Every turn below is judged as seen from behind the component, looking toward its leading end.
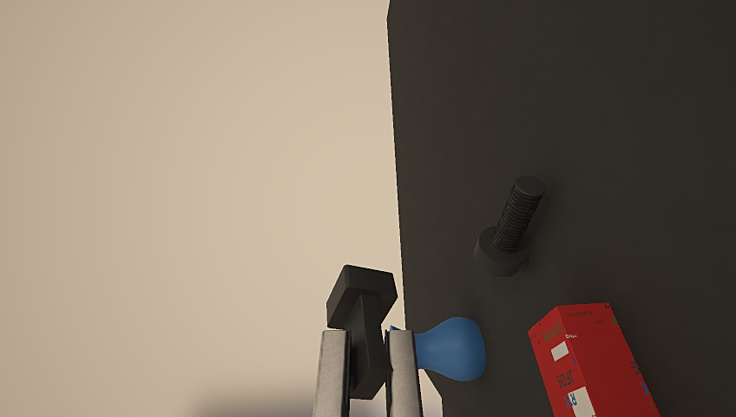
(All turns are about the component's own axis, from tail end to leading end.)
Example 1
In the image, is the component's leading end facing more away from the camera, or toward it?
away
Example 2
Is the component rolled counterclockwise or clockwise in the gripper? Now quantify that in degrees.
clockwise, 21 degrees
